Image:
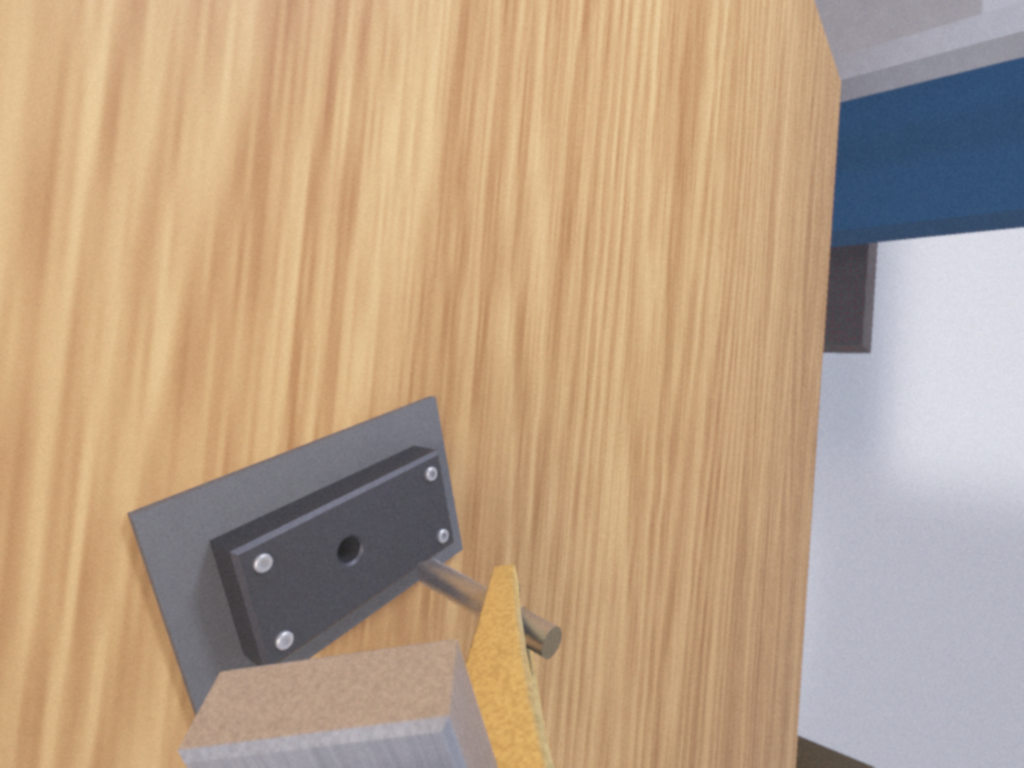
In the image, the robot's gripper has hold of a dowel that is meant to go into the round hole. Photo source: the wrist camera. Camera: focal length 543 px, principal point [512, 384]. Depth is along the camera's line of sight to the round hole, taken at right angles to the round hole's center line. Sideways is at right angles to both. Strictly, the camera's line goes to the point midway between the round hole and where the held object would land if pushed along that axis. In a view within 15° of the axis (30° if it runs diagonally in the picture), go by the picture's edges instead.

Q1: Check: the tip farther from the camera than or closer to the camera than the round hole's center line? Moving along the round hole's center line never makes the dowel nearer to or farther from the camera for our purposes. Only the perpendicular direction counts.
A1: farther
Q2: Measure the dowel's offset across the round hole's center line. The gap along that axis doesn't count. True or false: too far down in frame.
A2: False
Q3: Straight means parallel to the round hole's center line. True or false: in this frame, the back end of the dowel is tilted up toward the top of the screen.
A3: False
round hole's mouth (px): [350, 550]
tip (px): [419, 566]
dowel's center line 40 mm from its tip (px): [548, 640]
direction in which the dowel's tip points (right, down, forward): [-0.74, -0.14, 0.66]
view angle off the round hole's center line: 38°
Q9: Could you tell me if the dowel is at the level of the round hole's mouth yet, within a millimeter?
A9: no
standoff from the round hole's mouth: 23.1 mm
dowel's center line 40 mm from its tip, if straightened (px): [554, 618]
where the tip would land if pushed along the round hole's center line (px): [363, 543]
